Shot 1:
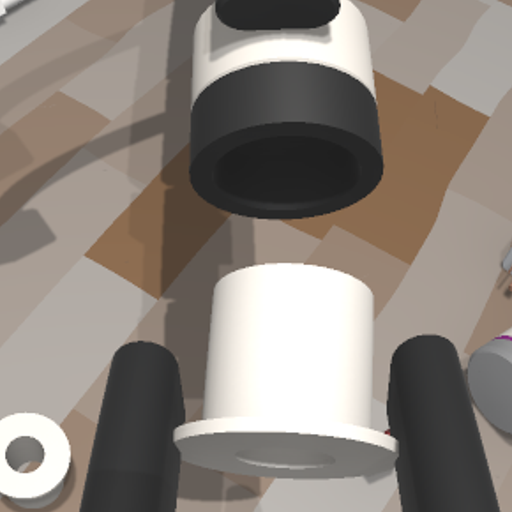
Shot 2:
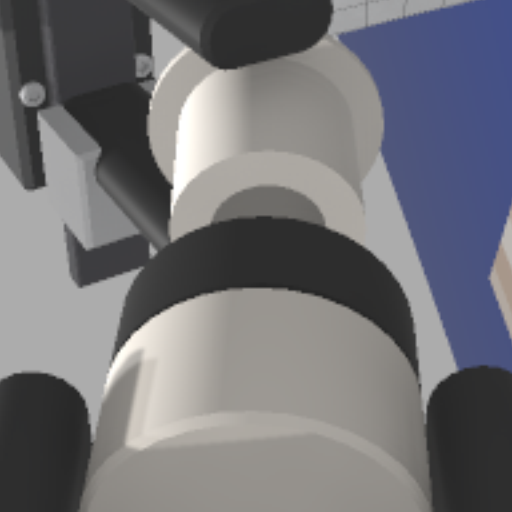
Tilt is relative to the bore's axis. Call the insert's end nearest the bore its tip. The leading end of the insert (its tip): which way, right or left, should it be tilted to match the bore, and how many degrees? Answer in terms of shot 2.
Left, 3°

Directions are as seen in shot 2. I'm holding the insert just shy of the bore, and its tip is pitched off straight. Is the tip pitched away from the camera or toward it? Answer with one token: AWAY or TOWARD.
AWAY

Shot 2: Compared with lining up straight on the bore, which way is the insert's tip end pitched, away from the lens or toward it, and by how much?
Away from the lens, 5°

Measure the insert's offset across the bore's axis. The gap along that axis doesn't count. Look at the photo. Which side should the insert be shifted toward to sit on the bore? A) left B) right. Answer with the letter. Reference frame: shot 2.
B

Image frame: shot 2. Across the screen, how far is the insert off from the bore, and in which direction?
0.7 mm to the left
